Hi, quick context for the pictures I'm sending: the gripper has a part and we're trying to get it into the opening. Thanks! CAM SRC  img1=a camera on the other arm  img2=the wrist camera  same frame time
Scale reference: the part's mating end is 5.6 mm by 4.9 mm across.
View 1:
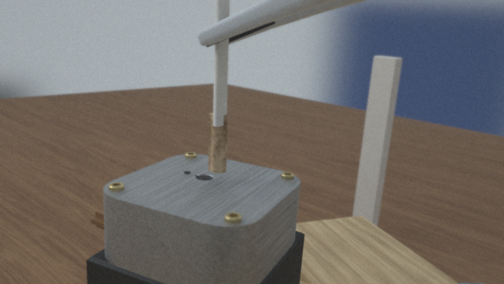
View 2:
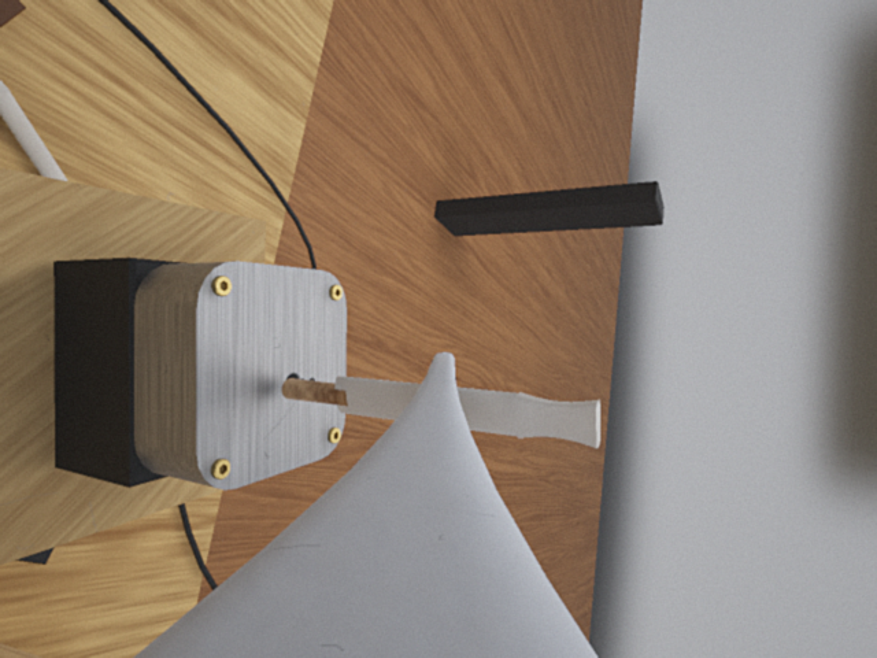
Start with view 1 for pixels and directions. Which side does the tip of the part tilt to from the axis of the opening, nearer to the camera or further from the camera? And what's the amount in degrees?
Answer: nearer, 2 deg
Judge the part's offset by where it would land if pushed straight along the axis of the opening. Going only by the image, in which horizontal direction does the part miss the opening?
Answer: Rightward
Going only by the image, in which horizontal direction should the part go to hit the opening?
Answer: Leftward
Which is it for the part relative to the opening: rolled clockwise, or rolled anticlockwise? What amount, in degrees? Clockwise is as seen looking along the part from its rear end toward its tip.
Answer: anticlockwise, 14 deg
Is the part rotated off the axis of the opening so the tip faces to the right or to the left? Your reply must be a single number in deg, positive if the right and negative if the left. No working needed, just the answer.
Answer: 1
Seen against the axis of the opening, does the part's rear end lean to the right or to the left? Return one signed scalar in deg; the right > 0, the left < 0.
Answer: -1
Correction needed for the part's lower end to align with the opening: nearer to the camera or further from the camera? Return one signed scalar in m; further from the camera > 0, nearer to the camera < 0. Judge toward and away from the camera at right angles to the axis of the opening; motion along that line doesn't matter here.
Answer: 0.0021
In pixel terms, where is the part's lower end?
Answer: (218, 171)
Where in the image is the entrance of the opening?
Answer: (204, 177)
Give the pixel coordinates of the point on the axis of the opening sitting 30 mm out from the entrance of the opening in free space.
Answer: (208, 81)
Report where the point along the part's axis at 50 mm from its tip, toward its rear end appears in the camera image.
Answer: (222, 1)
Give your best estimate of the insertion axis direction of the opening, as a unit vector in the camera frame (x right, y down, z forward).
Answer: [-0.07, 0.97, 0.25]
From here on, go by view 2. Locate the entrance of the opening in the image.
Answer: (293, 384)
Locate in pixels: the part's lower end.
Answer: (288, 388)
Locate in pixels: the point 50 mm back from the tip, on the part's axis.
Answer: (489, 411)
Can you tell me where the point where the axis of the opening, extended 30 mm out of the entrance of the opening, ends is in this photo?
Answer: (397, 395)
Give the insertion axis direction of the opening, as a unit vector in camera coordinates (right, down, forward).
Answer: [-0.88, -0.03, 0.47]
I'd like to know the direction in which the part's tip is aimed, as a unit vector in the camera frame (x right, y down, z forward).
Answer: [-0.90, -0.04, 0.44]
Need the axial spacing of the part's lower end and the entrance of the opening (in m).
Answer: 0.0029 m
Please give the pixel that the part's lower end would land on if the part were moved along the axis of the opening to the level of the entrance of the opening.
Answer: (279, 387)
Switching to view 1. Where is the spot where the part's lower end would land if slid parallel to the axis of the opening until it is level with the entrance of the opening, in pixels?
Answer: (218, 180)
